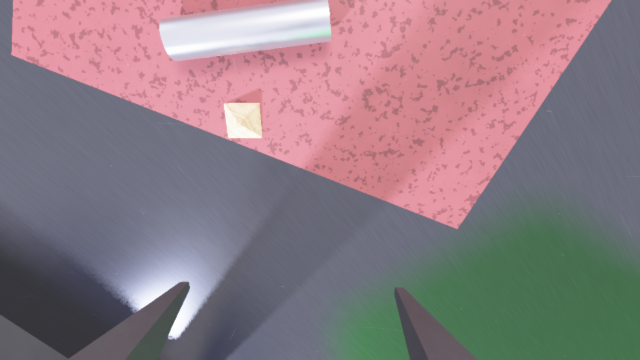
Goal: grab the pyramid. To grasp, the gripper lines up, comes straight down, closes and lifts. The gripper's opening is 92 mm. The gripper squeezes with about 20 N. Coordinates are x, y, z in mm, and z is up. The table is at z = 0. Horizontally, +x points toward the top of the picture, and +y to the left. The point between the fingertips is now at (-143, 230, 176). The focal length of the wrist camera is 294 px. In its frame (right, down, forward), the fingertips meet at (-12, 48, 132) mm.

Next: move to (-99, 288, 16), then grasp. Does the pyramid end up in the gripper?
No.

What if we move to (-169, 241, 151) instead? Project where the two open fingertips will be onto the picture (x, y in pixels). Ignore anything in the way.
(197, 290) and (361, 294)

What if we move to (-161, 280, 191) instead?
(64, 343) and (283, 348)

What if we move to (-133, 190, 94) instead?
(293, 190) and (426, 194)

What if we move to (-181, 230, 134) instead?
(226, 286) and (373, 290)

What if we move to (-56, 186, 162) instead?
(282, 77) and (521, 85)

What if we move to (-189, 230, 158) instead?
(216, 327) and (379, 331)

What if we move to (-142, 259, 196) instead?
(94, 316) and (333, 322)
